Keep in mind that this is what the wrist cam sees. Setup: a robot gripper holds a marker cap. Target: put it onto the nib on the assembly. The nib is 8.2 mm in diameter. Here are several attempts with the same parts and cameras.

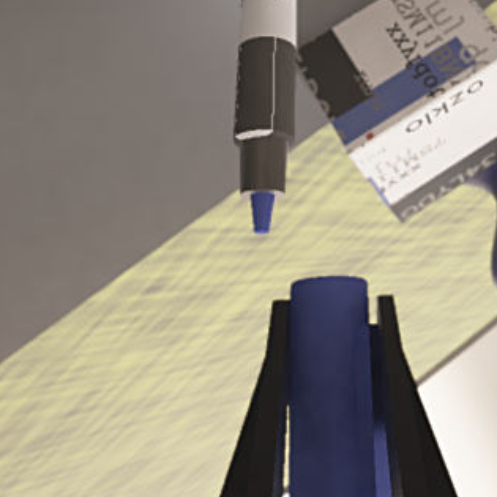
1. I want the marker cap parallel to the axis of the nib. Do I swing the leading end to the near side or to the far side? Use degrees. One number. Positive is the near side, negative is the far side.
0
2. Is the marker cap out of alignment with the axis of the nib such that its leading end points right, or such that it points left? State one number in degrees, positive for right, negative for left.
0
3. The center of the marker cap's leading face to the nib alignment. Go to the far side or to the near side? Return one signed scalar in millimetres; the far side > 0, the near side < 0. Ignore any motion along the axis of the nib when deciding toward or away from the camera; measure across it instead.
3.4
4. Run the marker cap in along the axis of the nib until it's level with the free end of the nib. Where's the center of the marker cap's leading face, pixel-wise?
(328, 225)

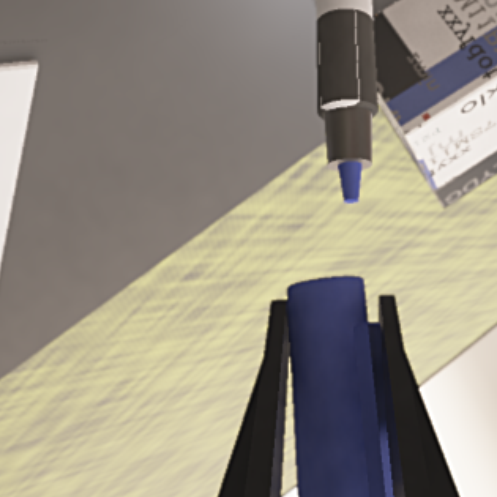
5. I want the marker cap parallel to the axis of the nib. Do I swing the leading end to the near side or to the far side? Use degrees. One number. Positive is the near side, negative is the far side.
-2
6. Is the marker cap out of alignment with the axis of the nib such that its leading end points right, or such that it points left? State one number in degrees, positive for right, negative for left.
-4
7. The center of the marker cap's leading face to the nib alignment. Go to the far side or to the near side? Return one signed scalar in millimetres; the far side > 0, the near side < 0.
-0.2
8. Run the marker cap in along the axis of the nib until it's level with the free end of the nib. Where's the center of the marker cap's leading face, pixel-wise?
(324, 202)

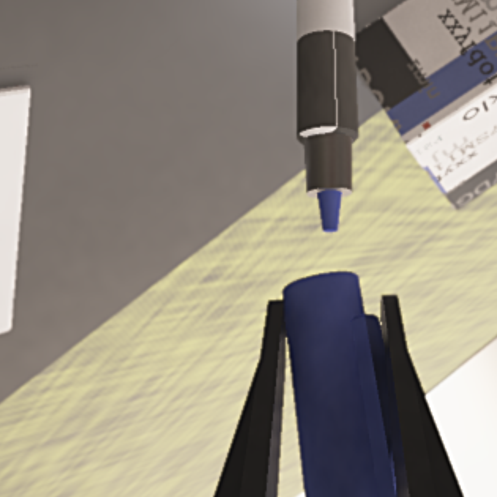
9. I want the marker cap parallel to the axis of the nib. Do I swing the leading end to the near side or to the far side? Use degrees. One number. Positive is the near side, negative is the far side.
5
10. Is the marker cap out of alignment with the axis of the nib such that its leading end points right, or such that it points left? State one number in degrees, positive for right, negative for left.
-8
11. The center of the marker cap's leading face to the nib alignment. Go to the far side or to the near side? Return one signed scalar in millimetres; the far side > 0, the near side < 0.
0.1
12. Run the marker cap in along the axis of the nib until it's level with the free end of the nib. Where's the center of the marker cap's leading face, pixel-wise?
(319, 231)
